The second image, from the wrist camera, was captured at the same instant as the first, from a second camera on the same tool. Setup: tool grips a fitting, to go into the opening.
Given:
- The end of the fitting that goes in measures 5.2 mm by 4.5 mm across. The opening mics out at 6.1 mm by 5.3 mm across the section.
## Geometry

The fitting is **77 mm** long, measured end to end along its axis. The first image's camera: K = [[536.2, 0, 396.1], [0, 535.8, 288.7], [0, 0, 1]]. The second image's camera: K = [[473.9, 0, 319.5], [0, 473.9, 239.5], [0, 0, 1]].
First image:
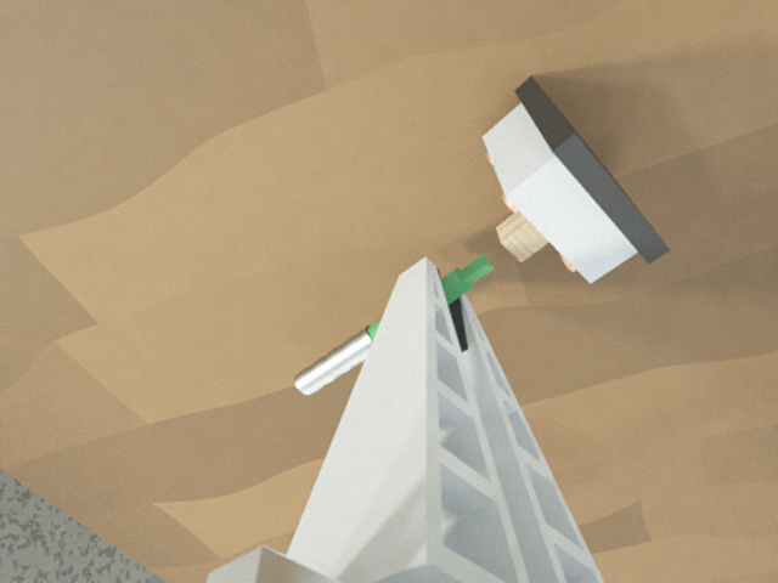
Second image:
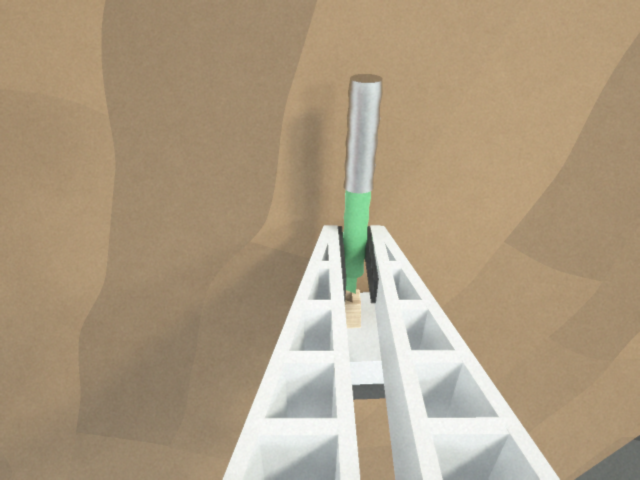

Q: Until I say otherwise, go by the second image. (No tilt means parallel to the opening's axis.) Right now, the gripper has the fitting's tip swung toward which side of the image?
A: Left

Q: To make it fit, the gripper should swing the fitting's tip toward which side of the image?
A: Right

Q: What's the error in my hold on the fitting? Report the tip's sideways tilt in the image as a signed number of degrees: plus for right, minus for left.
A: -4°

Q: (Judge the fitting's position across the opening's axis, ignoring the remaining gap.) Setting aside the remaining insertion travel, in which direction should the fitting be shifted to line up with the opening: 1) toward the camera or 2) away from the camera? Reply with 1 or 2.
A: 2

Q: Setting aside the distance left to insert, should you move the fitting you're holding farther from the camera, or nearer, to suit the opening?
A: Farther

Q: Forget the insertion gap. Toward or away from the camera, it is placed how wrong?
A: Too much toward the camera

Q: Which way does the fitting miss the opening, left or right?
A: right

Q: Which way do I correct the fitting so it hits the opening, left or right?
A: left
